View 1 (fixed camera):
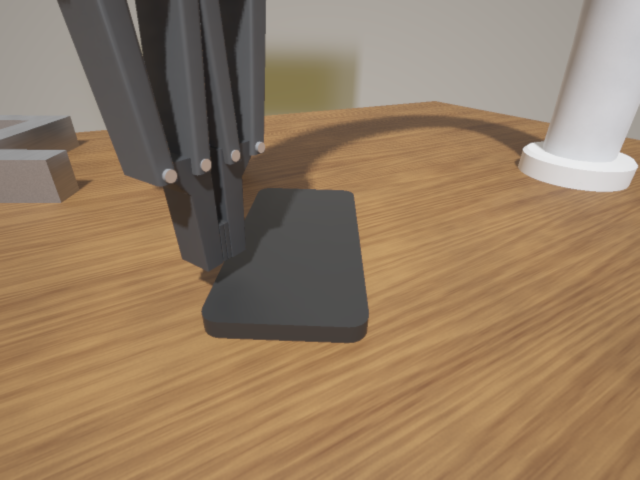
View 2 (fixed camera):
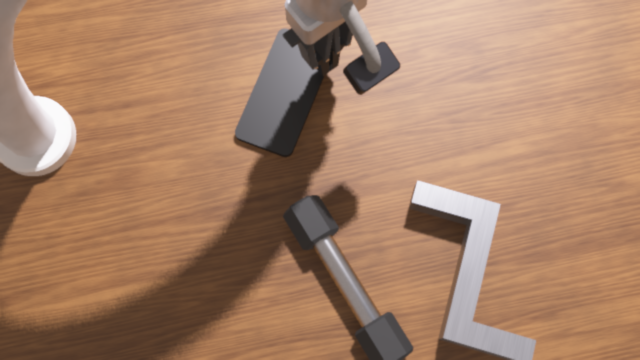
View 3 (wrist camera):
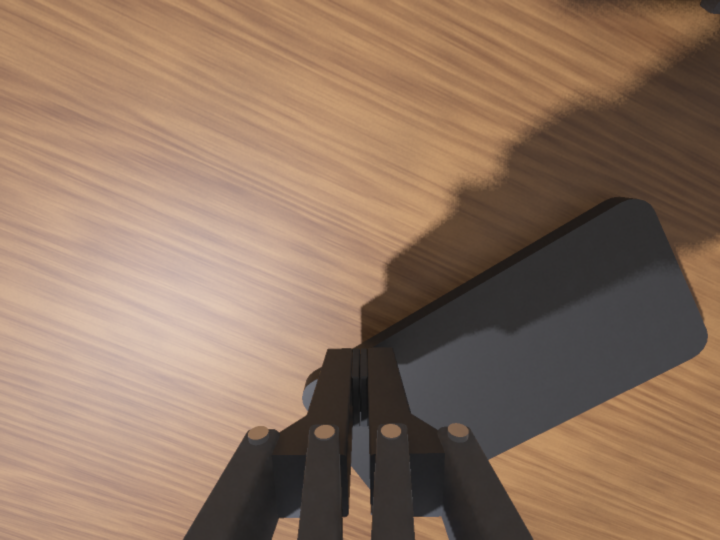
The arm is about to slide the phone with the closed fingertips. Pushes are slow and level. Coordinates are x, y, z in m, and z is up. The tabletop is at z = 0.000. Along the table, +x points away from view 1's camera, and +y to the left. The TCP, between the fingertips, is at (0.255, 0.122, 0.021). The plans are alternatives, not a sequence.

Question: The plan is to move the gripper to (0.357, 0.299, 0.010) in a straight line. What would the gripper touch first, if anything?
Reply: The Z-shaped solid steel piece

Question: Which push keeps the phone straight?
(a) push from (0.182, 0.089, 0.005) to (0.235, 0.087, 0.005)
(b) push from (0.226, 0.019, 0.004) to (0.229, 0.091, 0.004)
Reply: (a)

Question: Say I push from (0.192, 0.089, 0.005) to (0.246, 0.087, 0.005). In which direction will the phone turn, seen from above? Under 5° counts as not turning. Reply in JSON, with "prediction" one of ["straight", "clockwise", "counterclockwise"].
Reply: {"prediction": "straight"}

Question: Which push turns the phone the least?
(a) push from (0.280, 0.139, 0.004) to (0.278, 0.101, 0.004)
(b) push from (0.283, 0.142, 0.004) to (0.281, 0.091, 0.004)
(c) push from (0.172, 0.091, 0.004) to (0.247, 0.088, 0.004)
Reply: (c)

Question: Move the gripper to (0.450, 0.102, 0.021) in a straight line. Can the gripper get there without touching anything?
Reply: Yes

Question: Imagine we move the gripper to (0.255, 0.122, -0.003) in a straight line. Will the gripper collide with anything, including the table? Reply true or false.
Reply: true

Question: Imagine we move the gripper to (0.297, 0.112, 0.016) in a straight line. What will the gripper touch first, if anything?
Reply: Nothing

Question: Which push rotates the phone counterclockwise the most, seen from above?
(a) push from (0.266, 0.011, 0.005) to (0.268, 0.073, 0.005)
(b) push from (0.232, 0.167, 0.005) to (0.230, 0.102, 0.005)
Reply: (b)

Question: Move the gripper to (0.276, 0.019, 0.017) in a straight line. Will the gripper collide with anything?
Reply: No
